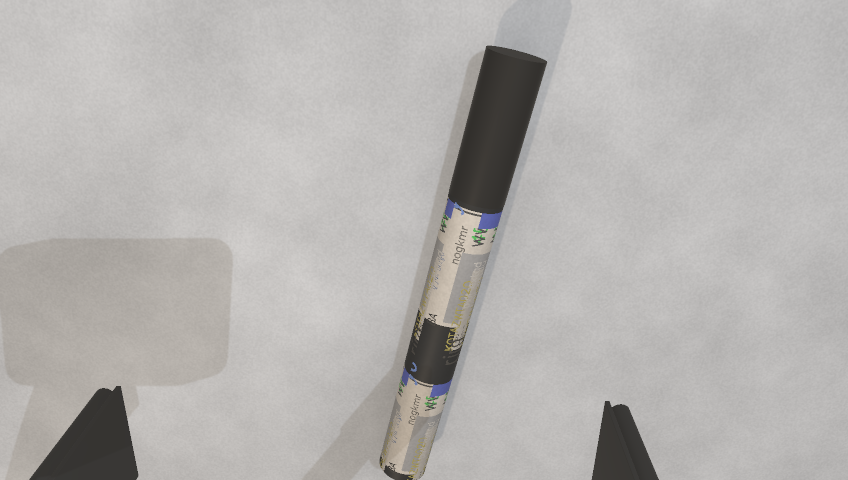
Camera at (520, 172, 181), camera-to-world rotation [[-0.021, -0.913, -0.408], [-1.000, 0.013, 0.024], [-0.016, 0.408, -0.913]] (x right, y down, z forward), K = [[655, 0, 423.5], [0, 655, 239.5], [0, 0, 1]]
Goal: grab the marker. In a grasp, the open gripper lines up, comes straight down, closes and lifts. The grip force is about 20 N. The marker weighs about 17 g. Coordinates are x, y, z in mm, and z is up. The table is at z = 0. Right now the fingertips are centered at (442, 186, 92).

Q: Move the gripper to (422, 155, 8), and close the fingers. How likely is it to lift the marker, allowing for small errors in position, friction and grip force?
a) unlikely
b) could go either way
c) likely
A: b
